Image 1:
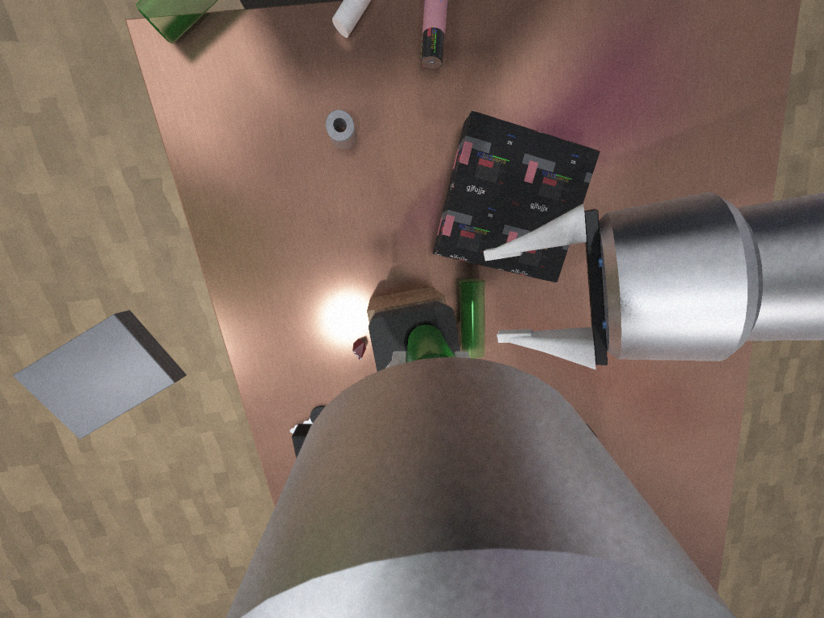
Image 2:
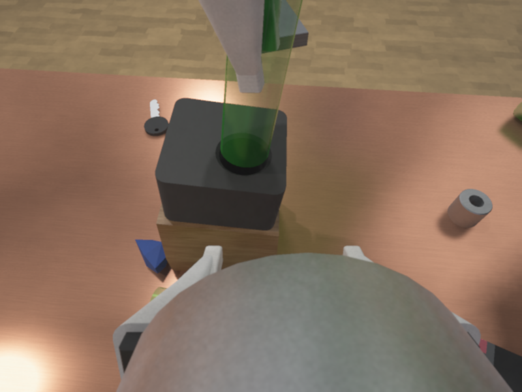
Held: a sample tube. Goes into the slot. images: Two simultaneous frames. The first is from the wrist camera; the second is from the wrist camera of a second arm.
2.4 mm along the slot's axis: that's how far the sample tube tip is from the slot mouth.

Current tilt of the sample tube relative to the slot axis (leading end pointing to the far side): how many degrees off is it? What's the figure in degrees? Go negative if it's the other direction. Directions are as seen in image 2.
-4

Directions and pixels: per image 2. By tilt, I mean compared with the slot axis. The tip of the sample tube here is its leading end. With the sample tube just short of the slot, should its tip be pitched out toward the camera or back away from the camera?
Back away from the camera

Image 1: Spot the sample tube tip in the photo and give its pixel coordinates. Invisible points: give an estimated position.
[425, 342]

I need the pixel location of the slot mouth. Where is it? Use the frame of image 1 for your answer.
[424, 341]

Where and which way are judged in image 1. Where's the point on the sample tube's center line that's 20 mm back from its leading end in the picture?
[427, 349]

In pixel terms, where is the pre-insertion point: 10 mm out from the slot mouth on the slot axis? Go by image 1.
[426, 344]

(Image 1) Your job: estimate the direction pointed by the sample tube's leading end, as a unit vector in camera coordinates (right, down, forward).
[0.00, -0.10, 1.00]

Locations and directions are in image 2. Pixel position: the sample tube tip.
[244, 150]

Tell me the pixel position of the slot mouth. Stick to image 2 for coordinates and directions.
[243, 153]

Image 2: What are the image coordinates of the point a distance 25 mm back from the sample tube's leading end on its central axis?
[250, 109]

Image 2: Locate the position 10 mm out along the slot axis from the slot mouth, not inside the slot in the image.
[245, 139]

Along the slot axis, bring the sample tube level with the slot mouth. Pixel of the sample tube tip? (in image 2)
[244, 154]

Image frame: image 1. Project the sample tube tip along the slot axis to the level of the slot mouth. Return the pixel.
[425, 341]

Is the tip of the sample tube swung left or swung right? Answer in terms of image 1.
It's swung right.
